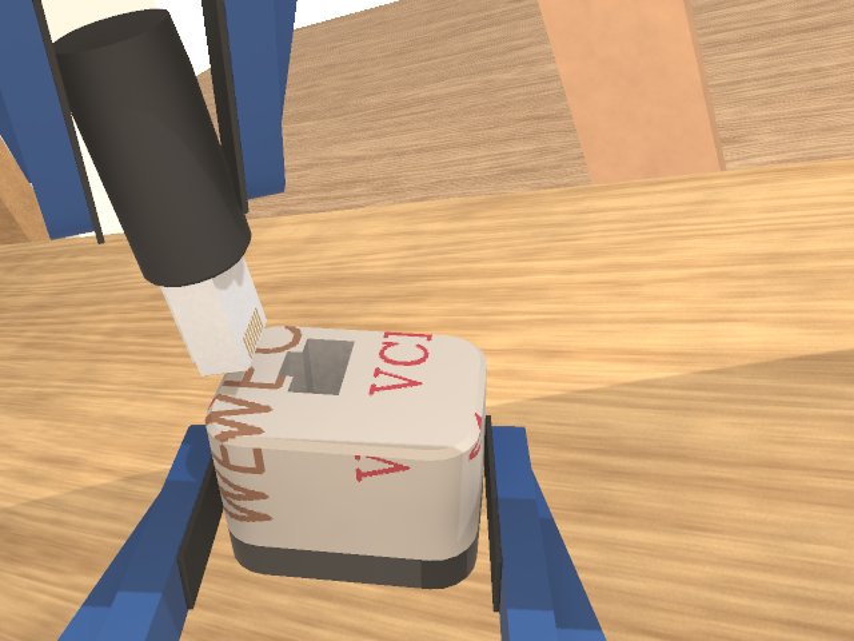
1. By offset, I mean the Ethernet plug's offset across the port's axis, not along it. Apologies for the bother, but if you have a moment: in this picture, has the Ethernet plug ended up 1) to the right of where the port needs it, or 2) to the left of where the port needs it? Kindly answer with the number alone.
2
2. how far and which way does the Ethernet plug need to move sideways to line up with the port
11 mm right
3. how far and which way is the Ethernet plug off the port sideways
11 mm left
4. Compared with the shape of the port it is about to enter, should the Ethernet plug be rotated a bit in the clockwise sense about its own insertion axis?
Yes
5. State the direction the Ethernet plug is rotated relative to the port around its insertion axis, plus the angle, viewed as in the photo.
counterclockwise, 3°
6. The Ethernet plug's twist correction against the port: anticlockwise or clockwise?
The twist correction is clockwise.
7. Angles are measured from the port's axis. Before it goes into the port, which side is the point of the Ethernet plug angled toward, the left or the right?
It's angled toward the right.
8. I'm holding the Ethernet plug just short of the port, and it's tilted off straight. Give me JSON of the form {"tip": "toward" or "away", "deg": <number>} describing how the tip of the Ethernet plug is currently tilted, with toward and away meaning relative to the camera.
{"tip": "toward", "deg": 4}
